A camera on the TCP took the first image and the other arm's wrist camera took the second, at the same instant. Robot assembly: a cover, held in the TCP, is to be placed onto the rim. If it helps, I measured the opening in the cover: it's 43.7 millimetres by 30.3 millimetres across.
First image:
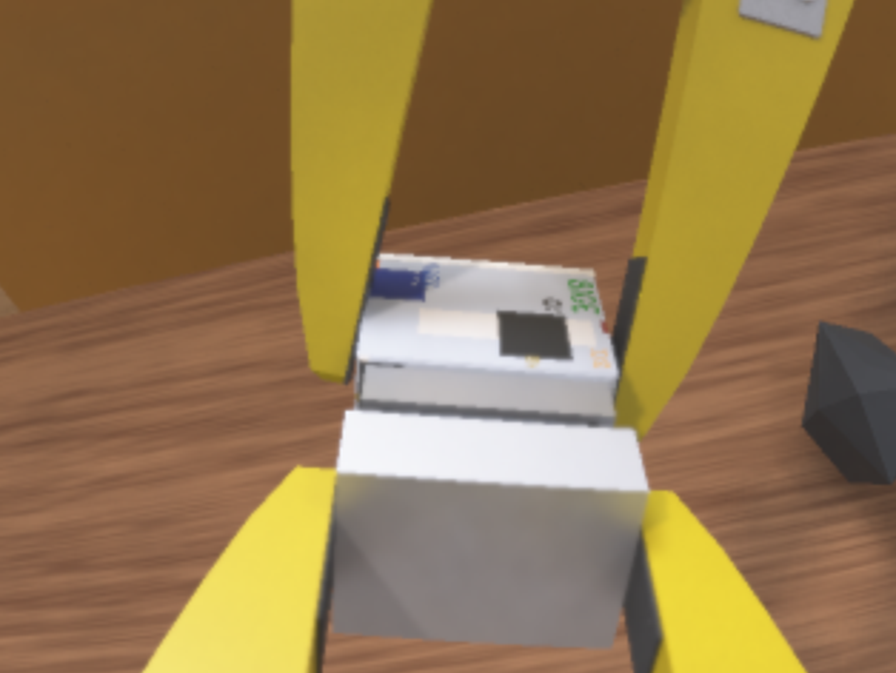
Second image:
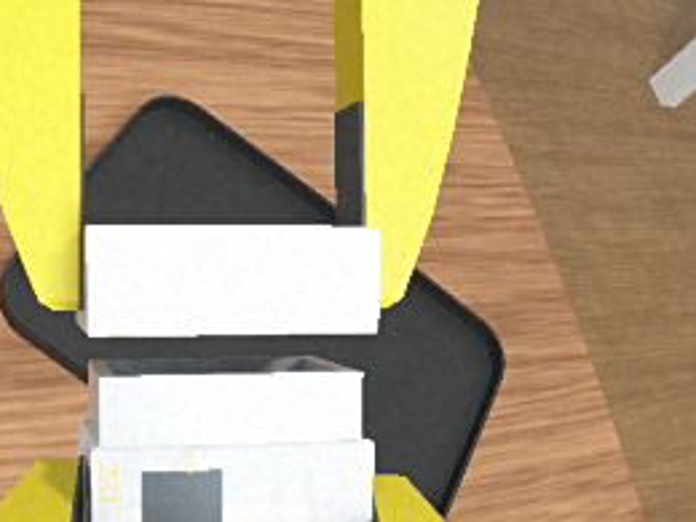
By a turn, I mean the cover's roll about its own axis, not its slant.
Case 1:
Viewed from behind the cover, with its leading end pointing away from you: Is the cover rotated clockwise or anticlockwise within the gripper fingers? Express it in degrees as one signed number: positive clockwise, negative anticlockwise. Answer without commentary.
0
